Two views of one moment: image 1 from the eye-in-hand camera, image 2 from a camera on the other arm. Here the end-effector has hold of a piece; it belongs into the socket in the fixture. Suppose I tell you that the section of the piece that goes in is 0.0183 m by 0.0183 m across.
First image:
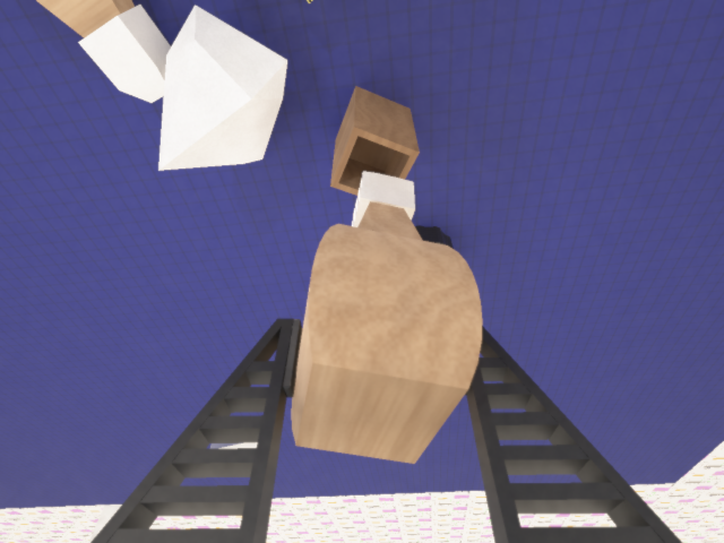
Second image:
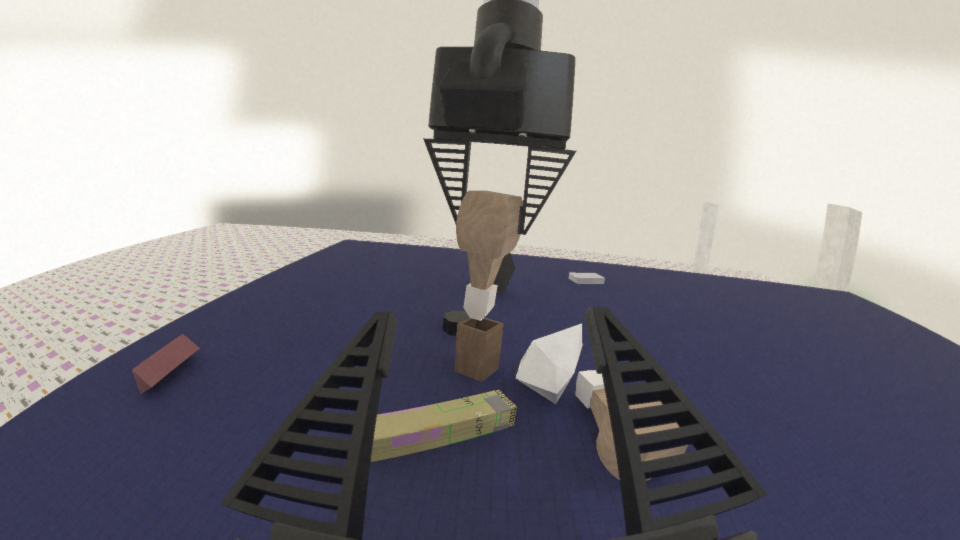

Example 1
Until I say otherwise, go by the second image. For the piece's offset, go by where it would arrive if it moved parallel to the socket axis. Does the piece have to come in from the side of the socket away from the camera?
Yes

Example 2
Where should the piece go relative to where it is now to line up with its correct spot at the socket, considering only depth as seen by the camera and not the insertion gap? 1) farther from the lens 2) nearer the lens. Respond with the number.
2

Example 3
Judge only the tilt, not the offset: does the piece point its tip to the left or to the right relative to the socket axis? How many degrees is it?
3 deg left

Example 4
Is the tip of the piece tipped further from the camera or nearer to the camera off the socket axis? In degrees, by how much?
2 deg further

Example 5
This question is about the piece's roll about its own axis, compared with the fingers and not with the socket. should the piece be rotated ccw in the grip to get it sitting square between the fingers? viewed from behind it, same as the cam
yes

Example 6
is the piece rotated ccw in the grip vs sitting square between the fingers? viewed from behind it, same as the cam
no

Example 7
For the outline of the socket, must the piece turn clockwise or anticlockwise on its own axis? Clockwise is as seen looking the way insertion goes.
clockwise

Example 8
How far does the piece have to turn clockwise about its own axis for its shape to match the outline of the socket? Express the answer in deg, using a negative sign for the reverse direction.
11

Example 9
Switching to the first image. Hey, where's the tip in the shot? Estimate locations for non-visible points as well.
(383, 185)

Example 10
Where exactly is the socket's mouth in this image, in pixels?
(373, 169)

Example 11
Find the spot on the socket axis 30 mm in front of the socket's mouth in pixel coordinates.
(374, 216)

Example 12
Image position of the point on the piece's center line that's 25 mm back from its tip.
(381, 223)

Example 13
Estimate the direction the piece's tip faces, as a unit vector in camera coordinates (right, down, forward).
[0.06, -0.67, 0.74]

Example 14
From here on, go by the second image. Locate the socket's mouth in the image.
(480, 323)

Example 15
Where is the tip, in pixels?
(477, 317)

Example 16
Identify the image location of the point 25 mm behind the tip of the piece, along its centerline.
(482, 287)

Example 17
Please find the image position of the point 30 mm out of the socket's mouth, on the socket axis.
(484, 286)

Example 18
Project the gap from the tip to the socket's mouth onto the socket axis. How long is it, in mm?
2.8 mm

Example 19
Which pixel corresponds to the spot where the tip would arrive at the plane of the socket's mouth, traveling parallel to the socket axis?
(477, 320)

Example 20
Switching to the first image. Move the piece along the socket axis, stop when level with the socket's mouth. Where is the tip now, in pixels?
(382, 182)

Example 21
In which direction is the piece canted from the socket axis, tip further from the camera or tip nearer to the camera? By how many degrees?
1 deg further
